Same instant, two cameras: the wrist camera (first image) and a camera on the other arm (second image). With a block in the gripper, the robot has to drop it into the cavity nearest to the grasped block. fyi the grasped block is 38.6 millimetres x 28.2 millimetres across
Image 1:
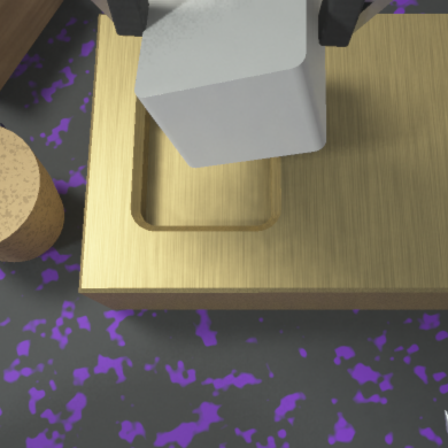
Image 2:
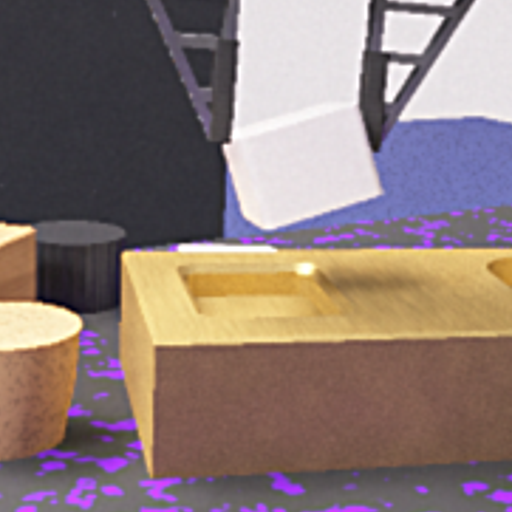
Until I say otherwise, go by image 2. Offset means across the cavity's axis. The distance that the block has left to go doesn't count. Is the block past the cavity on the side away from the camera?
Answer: Yes

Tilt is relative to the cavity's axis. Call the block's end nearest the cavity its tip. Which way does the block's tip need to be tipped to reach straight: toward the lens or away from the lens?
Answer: Away from the lens, by 4°.

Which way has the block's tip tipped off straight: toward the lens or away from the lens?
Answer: Toward the lens, by 4°.

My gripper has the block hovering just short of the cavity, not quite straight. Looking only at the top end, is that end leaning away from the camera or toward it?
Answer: Away from the camera.

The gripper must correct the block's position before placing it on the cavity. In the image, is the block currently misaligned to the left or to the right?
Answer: To the right

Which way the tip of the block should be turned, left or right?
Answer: It should be turned to the left.
